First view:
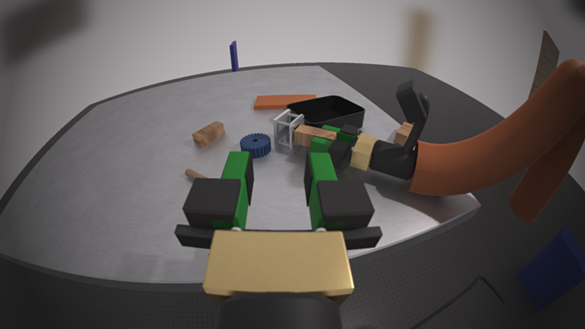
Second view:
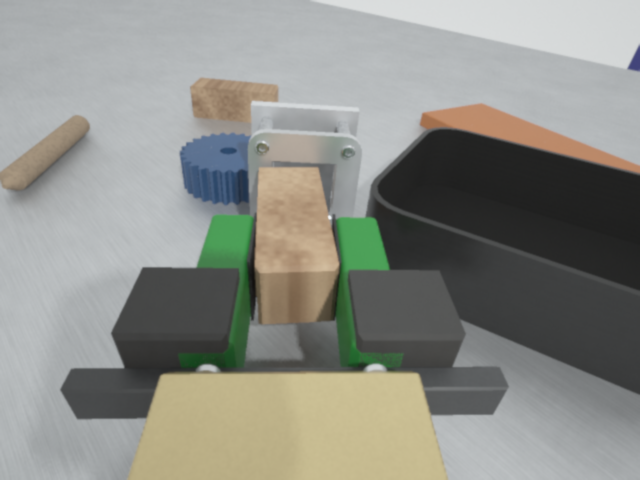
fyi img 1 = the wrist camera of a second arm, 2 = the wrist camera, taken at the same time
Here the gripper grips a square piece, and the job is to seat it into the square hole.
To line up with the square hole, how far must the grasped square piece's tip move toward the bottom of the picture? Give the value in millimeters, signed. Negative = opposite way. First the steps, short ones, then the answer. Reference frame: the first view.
Tip at [296, 133], square hole at [298, 132]
Gap along the axis ≈ 0.8 mm
Pushed straight in, it lands at [296, 133]
Its miss has a component of 2.0 px toward the bottom of the picture
Scale that way ≈ 0.64 px/mm
Offset = 2.0 / 0.64 = 3.1 mm
Answer: -3.1
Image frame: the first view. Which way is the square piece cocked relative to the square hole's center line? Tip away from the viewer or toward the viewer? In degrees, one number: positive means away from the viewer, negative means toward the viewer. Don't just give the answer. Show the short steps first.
If it were straight, the square piece would be seen about 67° from end-on
It's seen about 70° from end-on
Its back end leans 70 - 67 = 3° away from the viewer, so its tip points toward the viewer
Answer: -3
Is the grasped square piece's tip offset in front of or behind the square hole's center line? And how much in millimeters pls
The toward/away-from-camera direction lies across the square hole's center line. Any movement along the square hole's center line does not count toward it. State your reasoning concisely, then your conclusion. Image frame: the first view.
The first view: tip at [296, 133], square hole at [298, 132]
The second view: tip at [288, 191], square hole at [302, 191]
Let g be the gap along the axis, d the offset away from the first view's camera, and s the offset downward in the first view
s ≈ 3.1 mm
In the first view it looks -1.1 mm out along the axis: 0.92 g + 0.39 d = -1.1
In the second view it looks -5.7 mm across the axis (right is positive): 0.81 d - 0.59 s = -5.7
Solving: g = 0.8 mm, d = -4.8 mm
Answer: In front, 4.8 mm
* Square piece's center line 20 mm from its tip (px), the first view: [309, 136]
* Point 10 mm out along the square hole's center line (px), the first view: [303, 133]
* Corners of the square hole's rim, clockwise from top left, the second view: [273, 162], [334, 165], [329, 216], [273, 214]
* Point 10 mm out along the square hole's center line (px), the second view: [303, 204]
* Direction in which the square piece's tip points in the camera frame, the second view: [-0.10, -0.60, 0.79]
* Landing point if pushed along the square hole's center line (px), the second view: [288, 190]
